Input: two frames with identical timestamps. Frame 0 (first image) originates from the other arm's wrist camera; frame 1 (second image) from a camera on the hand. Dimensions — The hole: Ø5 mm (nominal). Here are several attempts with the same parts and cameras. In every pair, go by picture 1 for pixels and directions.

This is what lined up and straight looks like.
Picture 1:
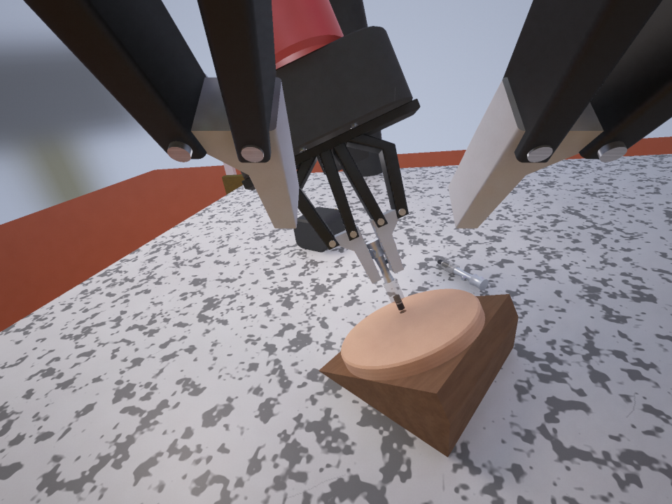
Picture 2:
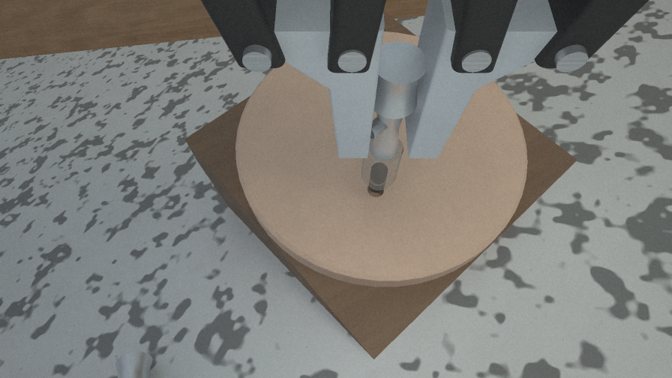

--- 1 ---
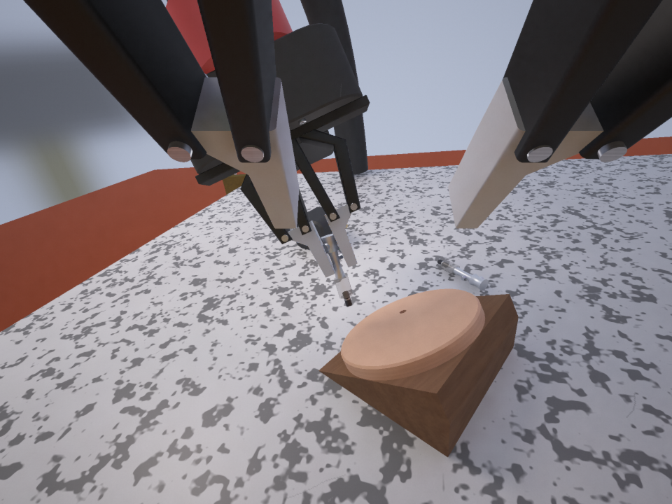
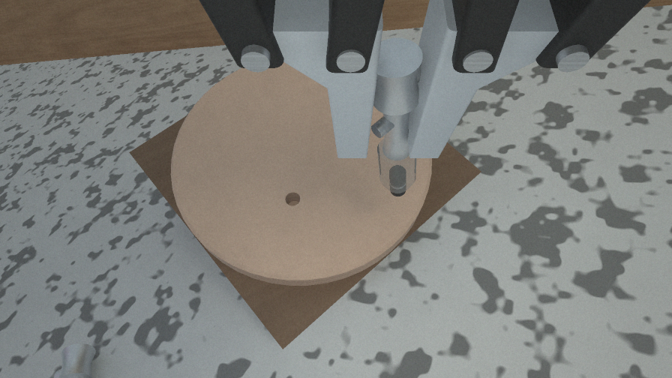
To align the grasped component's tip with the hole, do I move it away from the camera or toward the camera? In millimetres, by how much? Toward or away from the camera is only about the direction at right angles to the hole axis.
6.0 mm toward
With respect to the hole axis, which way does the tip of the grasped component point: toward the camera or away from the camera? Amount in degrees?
3 degrees away
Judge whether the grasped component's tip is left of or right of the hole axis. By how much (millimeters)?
33.3 mm left
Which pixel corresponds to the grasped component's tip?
(349, 305)
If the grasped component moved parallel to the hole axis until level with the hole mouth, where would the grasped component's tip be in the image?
(359, 327)
